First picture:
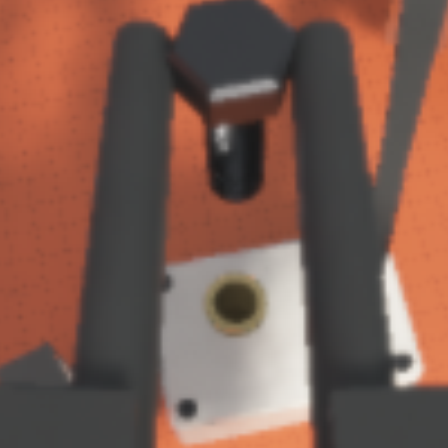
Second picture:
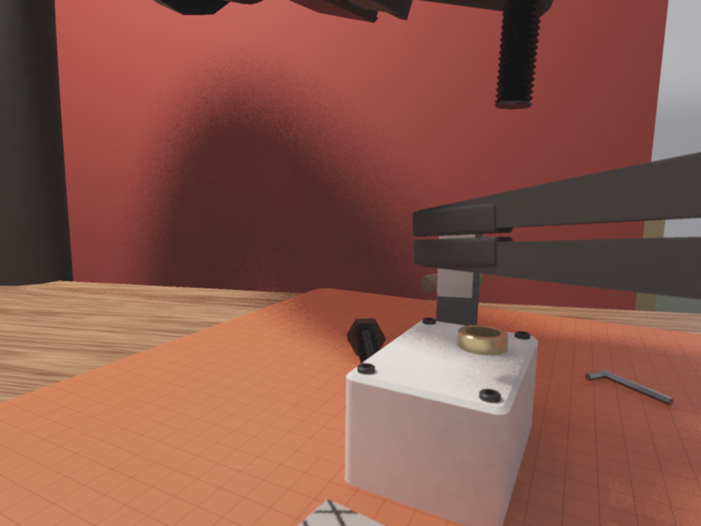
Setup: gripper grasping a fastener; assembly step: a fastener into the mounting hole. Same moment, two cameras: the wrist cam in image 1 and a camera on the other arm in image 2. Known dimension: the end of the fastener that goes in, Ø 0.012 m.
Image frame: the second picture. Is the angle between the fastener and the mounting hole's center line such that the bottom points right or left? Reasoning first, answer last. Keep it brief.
Bottom at [513, 106]
30 mm back along its center line: [522, 8]
If it were straight, that would be at [519, 8]
The difference has a component of 2.9 px right
At about 3.39 px/mm, that's 2.9 / 3.39 = 0.9 mm
Its tail end leans asin(0.9 / 30) = 2° that way, so its bottom points left
Final answer: Left
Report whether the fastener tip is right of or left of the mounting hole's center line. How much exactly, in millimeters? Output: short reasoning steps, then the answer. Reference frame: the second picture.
Bottom at [513, 106], mounting hole at [483, 331]
Gap along the axis ≈ 77.4 mm
Pushed straight in, it lands at [498, 335]
Its miss has a component of 15.8 px right
Scale that way ≈ 2.96 px/mm
Offset = 15.8 / 2.96 = 5.3 mm
Final answer: Right, 5.3 mm
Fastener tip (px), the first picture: [236, 178]
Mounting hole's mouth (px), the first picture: [235, 302]
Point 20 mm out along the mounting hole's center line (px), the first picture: [235, 282]
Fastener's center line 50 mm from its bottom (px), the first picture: [232, 55]
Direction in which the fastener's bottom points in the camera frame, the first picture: [0.01, 0.54, 0.84]
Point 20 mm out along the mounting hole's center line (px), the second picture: [486, 277]
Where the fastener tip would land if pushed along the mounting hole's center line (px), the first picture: [235, 282]
